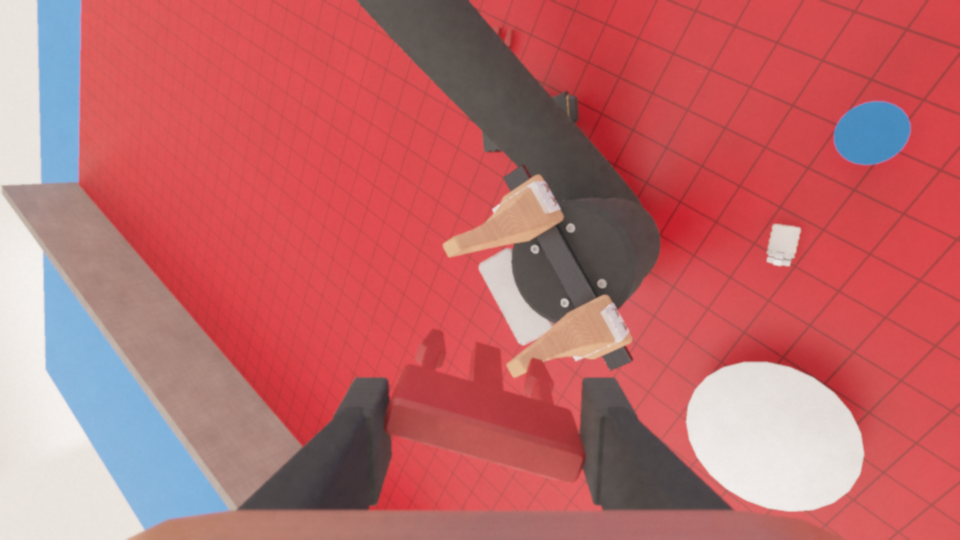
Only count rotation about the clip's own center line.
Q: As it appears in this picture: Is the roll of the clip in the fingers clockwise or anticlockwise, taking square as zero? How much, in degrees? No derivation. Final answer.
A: 17° clockwise
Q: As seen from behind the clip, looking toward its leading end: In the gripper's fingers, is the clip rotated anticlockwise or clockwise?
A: Clockwise
